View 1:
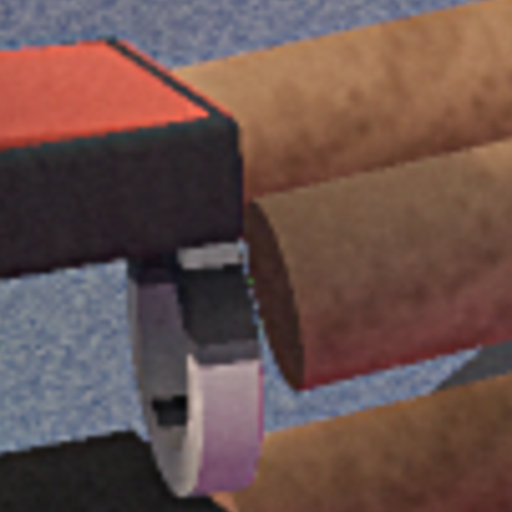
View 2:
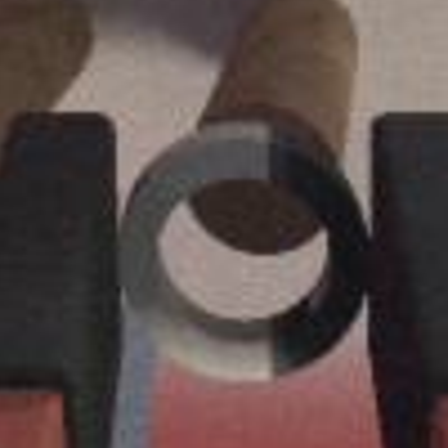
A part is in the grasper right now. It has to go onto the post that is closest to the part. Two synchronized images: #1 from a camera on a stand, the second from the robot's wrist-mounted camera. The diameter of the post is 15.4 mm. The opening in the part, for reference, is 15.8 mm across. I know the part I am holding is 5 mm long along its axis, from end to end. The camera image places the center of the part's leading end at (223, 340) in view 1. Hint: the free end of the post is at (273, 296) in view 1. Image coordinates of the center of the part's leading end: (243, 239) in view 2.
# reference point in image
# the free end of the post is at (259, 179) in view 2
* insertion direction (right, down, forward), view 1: [0.94, -0.25, 0.25]
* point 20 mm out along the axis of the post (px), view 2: (234, 266)
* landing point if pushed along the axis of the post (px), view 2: (249, 218)
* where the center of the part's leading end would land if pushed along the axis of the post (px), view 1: (289, 325)

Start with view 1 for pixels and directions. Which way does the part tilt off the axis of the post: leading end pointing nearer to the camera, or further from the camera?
further

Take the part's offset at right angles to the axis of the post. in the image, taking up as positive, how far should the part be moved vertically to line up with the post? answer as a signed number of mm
+2.4 mm

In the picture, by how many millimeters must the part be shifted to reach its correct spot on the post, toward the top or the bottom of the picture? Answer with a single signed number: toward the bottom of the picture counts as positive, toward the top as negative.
-2.4 mm

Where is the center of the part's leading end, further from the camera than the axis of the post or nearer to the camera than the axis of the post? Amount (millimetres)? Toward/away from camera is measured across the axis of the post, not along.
nearer, 3.2 mm

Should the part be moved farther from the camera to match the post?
Yes

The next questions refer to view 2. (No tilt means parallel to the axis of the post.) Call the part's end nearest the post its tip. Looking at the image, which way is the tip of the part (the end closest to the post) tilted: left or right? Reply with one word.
left
